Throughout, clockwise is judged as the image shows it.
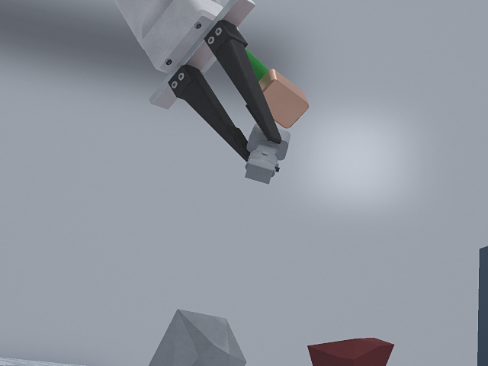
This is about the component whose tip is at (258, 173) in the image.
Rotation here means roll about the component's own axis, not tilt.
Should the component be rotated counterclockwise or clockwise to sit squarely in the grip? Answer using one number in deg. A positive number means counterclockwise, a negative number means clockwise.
-26
